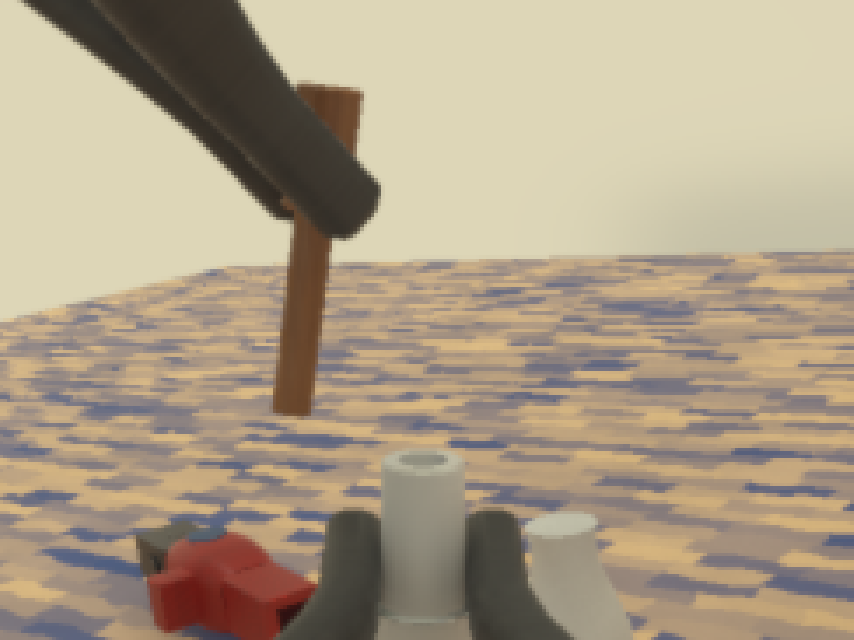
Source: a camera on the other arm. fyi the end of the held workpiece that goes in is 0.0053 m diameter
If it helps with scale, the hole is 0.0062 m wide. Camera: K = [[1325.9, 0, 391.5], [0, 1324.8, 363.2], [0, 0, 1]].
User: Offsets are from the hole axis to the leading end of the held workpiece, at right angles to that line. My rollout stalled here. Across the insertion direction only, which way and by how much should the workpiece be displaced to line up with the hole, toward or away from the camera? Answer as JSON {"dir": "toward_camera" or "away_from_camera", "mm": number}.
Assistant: {"dir": "toward_camera", "mm": 14.5}

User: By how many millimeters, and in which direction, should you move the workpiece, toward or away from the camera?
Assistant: 14.5 mm toward the camera

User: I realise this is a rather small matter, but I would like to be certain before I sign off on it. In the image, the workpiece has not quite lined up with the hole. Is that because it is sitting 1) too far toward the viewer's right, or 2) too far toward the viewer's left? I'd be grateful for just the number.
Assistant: 2

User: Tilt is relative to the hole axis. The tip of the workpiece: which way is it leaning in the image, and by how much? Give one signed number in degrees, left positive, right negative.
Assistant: 8°
